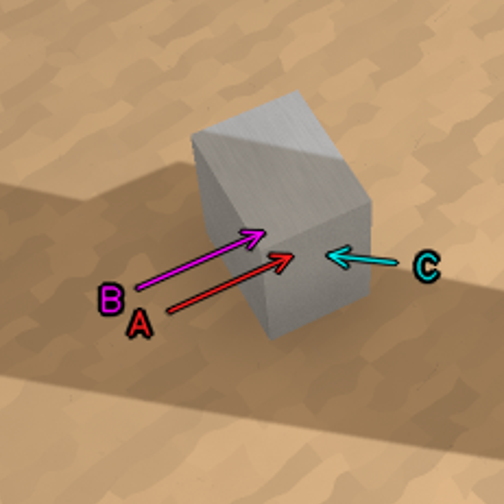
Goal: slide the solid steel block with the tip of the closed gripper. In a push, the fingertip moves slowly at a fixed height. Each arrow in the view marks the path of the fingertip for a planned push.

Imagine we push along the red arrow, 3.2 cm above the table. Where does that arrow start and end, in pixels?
From (169, 311) to (290, 256)

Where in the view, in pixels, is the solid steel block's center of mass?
(283, 217)

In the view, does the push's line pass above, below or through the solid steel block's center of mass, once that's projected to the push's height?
Below it

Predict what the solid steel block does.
It slides, and turns counterclockwise by about 20° (seen from above).
